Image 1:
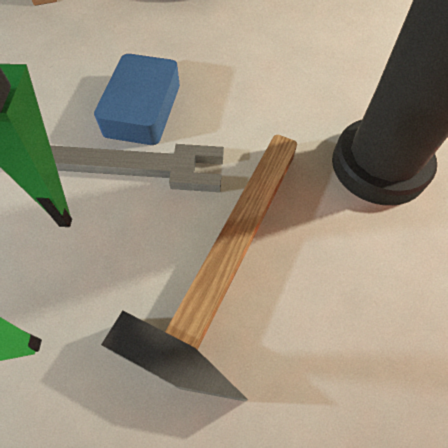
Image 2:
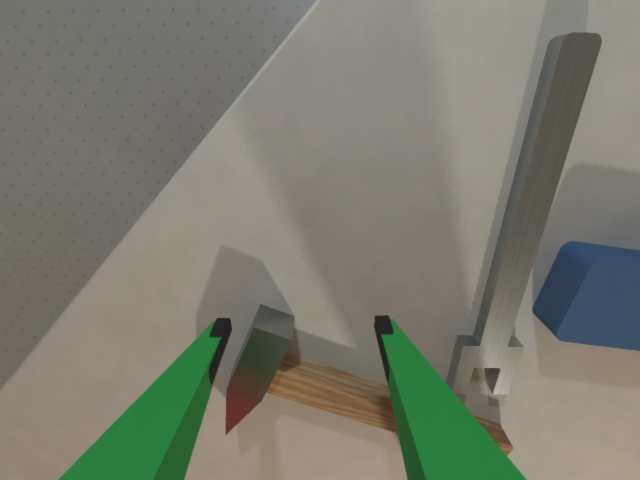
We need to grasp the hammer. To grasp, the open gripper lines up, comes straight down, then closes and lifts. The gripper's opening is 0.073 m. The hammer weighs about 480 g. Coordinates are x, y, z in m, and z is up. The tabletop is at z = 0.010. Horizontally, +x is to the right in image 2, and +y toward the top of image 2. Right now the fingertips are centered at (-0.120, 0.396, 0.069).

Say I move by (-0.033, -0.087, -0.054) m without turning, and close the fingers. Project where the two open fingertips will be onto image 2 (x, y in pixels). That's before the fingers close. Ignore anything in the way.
(216, 375) and (312, 373)

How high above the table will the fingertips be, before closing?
0.006 m

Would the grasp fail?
Yes.

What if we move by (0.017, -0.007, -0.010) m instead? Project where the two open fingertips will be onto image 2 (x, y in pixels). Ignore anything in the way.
(267, 323) and (401, 321)

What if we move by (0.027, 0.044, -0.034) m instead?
(285, 220) and (417, 217)

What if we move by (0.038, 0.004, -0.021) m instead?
(306, 295) and (436, 292)

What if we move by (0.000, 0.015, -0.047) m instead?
(246, 257) and (364, 255)

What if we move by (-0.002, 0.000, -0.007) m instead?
(230, 315) and (367, 313)

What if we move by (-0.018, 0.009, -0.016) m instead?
(204, 292) and (338, 290)

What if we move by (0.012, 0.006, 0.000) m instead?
(253, 314) and (397, 311)
